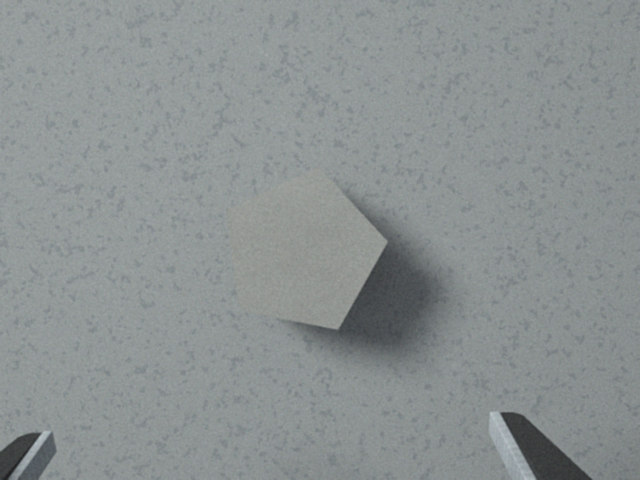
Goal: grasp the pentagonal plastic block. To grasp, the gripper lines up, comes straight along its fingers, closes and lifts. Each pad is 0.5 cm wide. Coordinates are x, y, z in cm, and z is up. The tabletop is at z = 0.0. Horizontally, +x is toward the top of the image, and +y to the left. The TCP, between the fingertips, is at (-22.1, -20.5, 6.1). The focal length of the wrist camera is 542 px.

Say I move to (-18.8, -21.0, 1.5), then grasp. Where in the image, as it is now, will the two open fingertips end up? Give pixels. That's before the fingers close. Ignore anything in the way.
(151, 252) and (453, 239)

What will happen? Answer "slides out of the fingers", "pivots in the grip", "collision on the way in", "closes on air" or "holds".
holds
